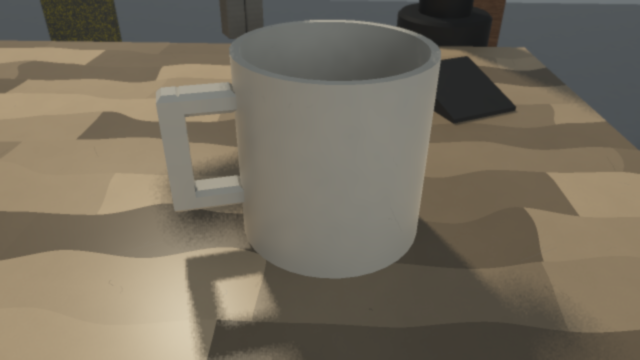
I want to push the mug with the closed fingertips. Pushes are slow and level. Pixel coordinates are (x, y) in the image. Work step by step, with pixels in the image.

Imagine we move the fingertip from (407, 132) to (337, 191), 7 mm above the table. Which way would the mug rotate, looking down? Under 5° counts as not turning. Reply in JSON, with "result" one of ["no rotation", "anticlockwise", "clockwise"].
Center of mass: (318, 156)
The line of the push goes through the center of mass.
That leaves almost no lever to turn it.
Answer: {"result": "no rotation"}
